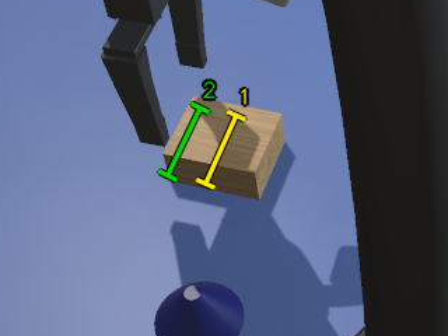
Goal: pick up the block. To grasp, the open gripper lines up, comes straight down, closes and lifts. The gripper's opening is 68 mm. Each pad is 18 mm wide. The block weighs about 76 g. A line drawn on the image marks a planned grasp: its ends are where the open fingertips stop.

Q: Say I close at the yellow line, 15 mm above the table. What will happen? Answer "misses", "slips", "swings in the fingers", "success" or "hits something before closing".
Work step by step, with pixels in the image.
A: Open fingertips: (205, 183) and (236, 115)
Way in: clear.
The fingers overlap it by 16 mm from their tips.
Width at the pads: 58 mm
Once gripped, the pads press on it head-on.
Weight: about 76 g
Center of mass: (225, 147), 3 mm horizontally from the middle of where it's gripped
The pads can hold that.
Answer: success
